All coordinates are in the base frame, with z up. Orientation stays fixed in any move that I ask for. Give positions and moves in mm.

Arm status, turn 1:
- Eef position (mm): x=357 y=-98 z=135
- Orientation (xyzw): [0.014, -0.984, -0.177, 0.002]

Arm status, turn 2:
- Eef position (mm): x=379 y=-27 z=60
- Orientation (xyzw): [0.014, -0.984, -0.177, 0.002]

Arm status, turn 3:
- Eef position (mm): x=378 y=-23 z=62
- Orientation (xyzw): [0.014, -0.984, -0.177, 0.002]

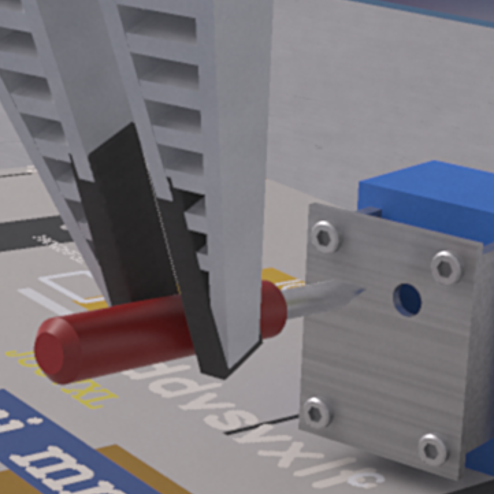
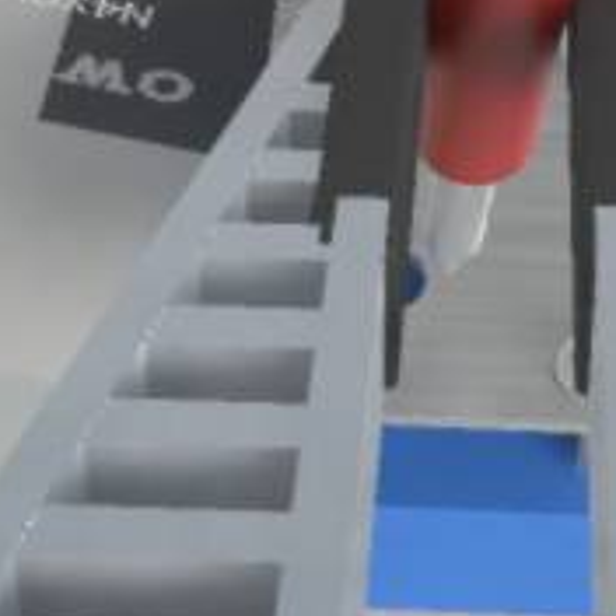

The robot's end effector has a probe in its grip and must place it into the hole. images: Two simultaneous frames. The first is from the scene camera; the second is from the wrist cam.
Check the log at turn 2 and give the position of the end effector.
x=379 y=-27 z=60
